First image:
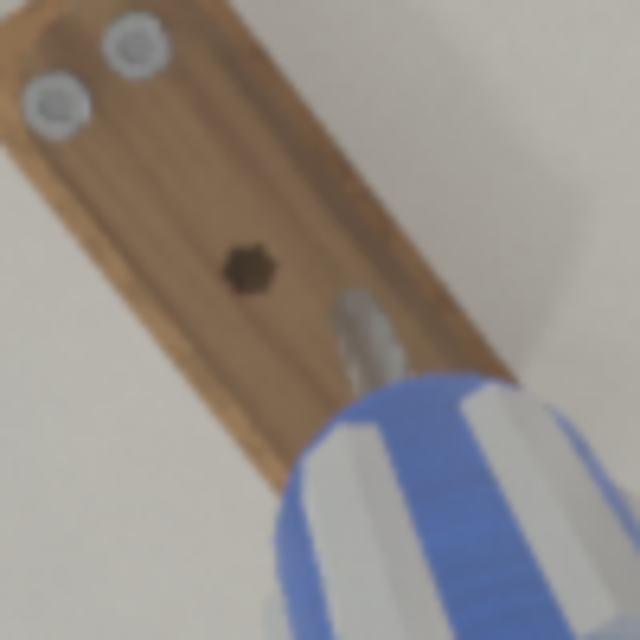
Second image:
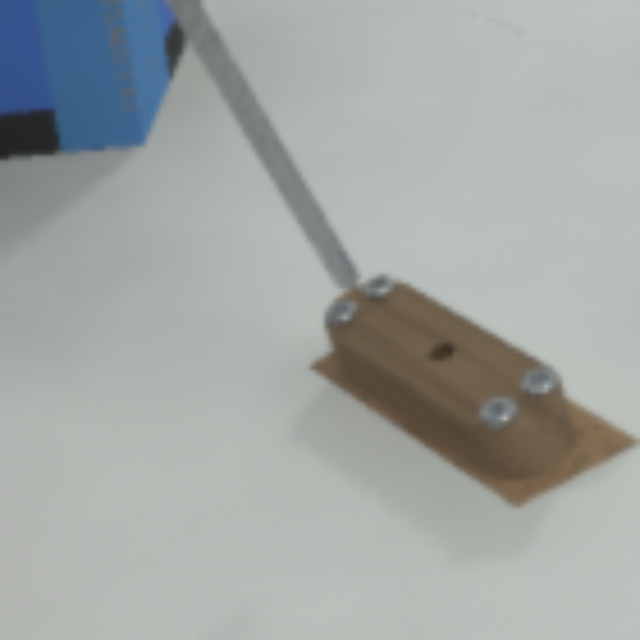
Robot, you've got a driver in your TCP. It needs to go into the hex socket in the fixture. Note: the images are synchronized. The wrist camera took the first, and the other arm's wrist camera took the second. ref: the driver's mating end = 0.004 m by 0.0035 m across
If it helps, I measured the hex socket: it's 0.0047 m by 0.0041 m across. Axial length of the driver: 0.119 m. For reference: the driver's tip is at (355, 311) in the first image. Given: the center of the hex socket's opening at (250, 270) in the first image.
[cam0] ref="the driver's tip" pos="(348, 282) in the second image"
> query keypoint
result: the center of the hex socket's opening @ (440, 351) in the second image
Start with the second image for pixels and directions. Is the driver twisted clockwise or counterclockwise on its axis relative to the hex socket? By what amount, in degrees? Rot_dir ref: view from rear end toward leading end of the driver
Hard to tell from this view: somewhere between 12° clockwise and 20° counterclockwise. A closer look or another angle would help.

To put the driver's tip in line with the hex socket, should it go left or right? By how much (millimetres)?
Right, 10 mm

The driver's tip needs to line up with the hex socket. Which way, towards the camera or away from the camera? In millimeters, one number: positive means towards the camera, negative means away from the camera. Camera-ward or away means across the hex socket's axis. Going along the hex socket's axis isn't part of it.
0

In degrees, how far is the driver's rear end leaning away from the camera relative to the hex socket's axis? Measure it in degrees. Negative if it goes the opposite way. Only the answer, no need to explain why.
-4

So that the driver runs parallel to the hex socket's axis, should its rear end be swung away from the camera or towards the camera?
Away

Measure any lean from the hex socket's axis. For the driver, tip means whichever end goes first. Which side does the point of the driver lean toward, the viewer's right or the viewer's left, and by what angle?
The viewer's right, 9°

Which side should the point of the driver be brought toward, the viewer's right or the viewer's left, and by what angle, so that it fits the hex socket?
The viewer's left, 9°
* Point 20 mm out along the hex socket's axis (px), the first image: (223, 341)
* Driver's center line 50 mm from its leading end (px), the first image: (417, 469)
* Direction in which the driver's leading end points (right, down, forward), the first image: [-0.14, -0.15, 0.98]
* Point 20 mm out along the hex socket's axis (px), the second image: (408, 251)
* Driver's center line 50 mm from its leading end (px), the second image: (200, 30)
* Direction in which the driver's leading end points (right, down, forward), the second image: [0.32, 0.62, 0.71]
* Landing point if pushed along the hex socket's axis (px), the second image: (381, 372)
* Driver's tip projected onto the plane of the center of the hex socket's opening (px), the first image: (370, 247)
